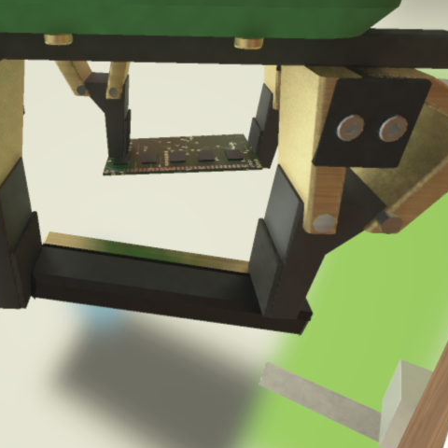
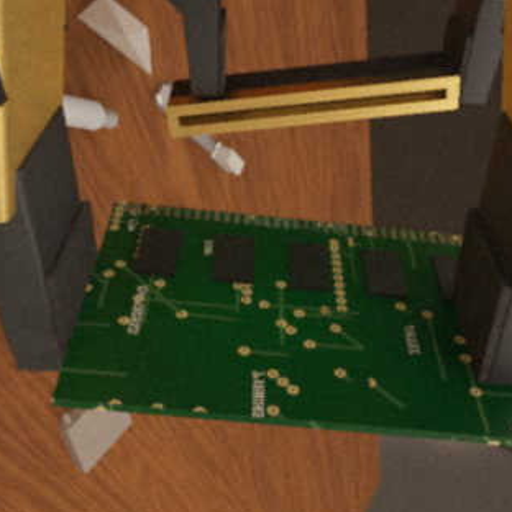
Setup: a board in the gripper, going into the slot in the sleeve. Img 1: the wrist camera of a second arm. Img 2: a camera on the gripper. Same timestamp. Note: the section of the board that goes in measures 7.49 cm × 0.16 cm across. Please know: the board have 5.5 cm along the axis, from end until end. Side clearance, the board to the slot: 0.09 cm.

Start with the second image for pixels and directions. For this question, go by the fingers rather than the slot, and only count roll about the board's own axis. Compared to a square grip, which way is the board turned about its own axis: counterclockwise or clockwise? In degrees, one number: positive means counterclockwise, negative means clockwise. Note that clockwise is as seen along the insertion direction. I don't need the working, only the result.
-6
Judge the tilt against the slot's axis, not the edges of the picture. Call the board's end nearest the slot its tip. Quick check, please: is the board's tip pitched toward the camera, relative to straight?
Yes
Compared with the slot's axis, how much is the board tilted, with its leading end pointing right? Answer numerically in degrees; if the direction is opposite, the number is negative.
1
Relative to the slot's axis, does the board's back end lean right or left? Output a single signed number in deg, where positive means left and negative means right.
1
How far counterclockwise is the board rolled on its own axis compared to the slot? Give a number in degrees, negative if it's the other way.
-12
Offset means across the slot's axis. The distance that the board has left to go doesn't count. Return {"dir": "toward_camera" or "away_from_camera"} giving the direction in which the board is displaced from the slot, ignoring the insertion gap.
{"dir": "toward_camera"}
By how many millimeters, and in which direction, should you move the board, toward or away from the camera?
4.2 mm away from the camera
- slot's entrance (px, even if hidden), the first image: [169, 261]
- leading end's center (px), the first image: [181, 171]
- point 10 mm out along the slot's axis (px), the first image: [168, 245]
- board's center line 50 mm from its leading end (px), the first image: [178, 140]
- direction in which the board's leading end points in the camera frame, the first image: [-0.05, 0.55, -0.83]
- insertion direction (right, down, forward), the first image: [-0.04, 0.59, -0.81]
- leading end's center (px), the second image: [298, 221]
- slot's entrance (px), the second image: [311, 108]
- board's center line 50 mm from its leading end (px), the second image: [307, 400]
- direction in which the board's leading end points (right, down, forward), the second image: [0.02, -0.63, 0.77]
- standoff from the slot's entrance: 69.6 mm
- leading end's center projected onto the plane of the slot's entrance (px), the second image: [285, 97]
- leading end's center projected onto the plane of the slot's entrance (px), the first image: [192, 255]
